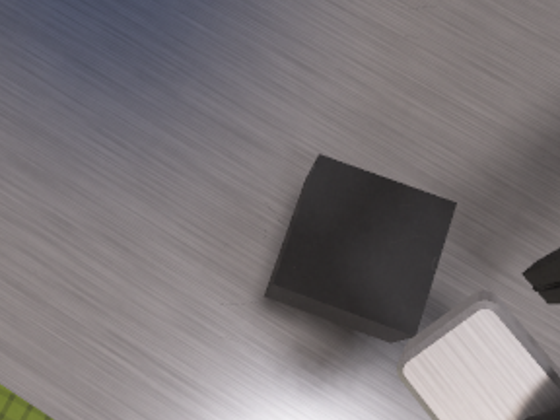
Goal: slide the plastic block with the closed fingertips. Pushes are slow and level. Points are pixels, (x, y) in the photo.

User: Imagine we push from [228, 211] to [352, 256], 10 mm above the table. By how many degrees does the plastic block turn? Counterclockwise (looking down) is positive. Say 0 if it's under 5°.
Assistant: 0
